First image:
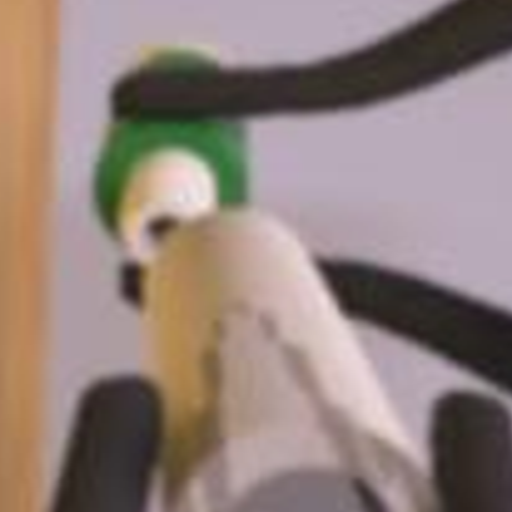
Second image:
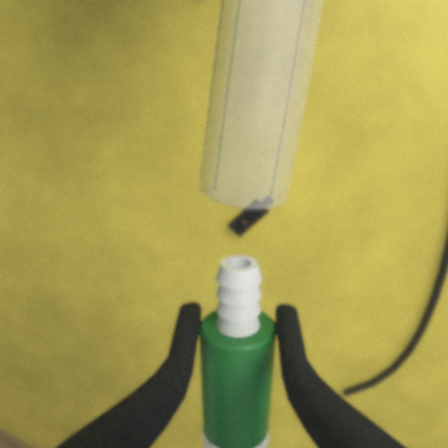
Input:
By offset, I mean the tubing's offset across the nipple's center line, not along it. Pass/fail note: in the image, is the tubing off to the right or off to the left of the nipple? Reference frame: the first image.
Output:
Off to the right
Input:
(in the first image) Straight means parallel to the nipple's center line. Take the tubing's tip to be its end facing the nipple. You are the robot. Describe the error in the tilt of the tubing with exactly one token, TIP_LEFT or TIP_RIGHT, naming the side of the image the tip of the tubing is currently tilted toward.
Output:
TIP_LEFT
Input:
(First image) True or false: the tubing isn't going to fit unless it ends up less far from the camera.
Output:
False
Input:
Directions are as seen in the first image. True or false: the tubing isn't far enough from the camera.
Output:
True
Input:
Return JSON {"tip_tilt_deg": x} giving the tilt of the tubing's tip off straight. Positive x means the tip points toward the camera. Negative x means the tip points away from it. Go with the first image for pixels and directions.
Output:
{"tip_tilt_deg": -7.9}
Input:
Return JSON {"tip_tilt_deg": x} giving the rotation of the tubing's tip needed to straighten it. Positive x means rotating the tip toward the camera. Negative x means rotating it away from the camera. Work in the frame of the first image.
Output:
{"tip_tilt_deg": 7.9}
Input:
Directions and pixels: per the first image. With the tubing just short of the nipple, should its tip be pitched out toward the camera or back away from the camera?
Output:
Out toward the camera
